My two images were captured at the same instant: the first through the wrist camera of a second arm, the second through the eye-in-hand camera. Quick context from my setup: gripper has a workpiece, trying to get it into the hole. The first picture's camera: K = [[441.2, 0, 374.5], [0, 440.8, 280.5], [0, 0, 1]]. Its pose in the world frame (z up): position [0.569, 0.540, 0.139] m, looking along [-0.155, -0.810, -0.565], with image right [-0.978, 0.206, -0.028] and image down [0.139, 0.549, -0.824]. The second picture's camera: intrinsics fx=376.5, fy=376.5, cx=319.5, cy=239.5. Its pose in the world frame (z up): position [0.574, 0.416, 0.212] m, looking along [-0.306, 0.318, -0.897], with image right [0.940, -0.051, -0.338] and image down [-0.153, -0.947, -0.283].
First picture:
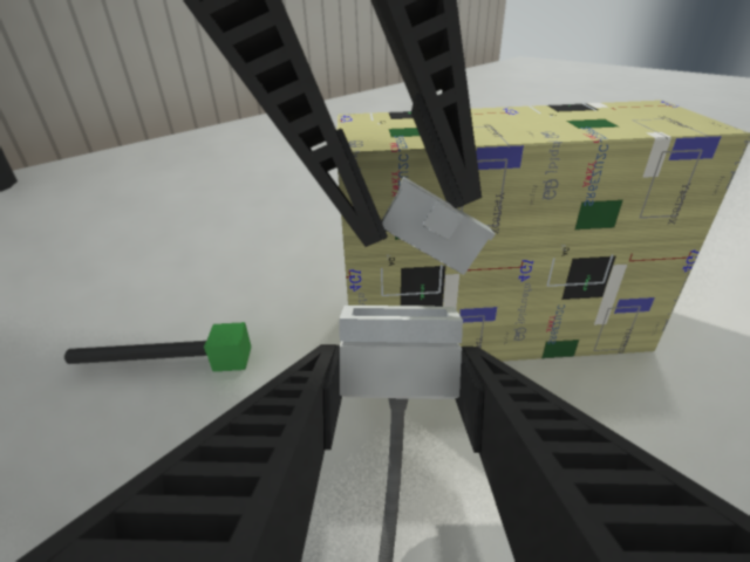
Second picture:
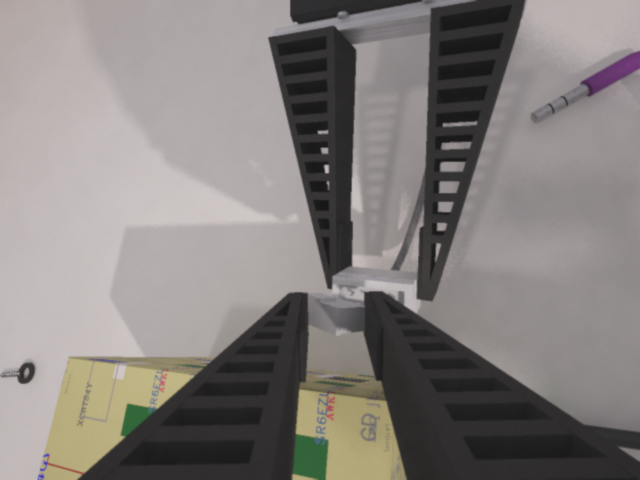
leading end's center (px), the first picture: [421, 247]
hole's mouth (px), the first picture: [399, 312]
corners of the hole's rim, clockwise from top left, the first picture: [353, 307], [445, 308], [449, 317], [351, 315]
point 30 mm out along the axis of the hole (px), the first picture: [401, 208]
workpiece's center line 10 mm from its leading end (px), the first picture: [440, 217]
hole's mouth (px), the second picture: [370, 298]
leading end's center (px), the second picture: [341, 310]
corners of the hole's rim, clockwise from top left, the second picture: [339, 284], [404, 291], [403, 314], [338, 305]
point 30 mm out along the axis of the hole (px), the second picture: [346, 322]
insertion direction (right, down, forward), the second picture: [0.40, -0.13, 0.91]
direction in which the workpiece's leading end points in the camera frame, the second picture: [0.79, 0.07, 0.61]
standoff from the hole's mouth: 19 mm
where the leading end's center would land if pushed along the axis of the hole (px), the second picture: [357, 296]
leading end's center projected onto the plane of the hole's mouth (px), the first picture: [419, 312]

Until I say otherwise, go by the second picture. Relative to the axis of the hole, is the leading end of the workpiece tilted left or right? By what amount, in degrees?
29° right

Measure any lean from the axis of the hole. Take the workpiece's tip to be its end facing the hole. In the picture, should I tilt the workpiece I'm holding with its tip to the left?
Yes

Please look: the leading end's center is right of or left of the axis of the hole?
left

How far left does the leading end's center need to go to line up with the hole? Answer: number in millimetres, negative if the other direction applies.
-6

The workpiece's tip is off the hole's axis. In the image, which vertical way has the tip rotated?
Down

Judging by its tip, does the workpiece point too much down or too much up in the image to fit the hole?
down

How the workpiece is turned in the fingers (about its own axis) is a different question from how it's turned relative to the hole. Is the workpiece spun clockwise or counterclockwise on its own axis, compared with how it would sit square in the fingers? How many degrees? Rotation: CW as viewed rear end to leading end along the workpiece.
10° clockwise

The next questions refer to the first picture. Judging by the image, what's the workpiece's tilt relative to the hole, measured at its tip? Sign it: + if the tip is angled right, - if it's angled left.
-30°

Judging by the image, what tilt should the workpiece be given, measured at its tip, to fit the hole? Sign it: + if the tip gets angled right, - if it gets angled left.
30°
